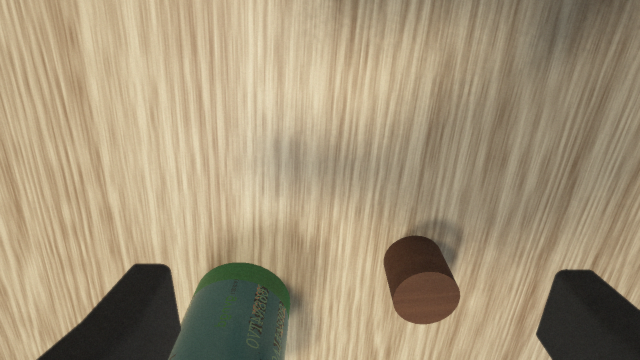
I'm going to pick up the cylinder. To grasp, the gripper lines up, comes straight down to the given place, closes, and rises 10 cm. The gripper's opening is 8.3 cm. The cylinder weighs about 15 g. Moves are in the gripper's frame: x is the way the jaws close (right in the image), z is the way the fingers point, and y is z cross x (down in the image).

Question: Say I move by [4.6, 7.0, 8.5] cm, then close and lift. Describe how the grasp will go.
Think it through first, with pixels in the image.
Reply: Open fingertips: [346, 293] and [512, 296]
Their height above the table: 2.5 cm
Way in: clear.
The fingers overlap it by 0.6 cm from their tips.
Width at the pads: 3.1 cm
Once gripped, the pads press on it head-on.
Weight: about 15 g
Center of mass: [419, 278], 0.3 cm horizontally from the middle of where it's gripped
The pads can hold that.
Answer: It's held firmly, and lifts cleanly.

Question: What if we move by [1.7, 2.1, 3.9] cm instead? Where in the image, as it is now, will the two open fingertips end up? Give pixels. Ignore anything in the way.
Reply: [272, 270] and [517, 273]

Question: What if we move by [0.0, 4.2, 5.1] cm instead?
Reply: [235, 293] and [448, 296]
